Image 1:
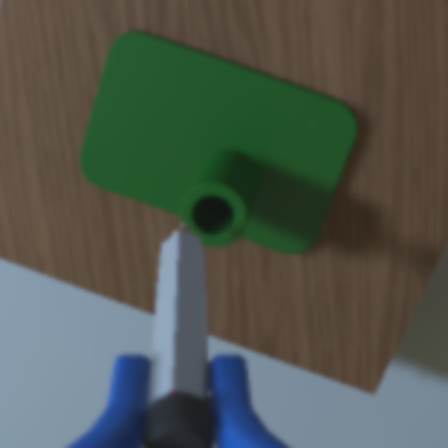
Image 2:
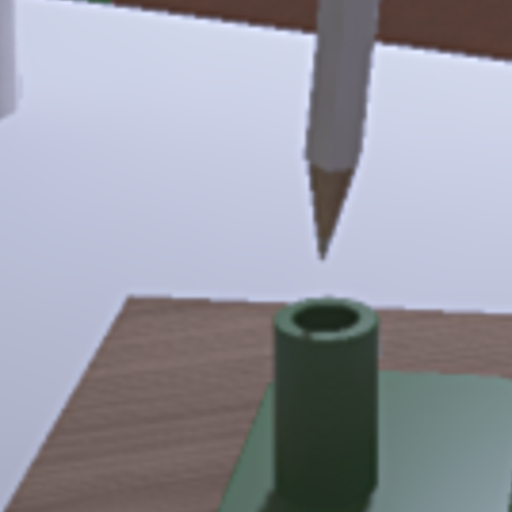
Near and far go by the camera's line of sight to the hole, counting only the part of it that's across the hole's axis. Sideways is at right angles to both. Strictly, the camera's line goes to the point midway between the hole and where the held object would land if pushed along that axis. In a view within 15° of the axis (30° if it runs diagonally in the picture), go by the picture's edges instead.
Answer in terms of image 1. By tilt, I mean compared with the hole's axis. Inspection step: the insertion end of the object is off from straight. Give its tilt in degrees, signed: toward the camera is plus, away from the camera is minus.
-8°
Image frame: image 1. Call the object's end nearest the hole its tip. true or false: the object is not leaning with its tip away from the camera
false
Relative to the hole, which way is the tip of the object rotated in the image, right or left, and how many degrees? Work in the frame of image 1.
Left, 8 degrees
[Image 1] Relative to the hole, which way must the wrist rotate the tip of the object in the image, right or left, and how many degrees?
Right, 8 degrees
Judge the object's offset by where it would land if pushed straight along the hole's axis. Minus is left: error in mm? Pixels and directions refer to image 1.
-5.7 mm
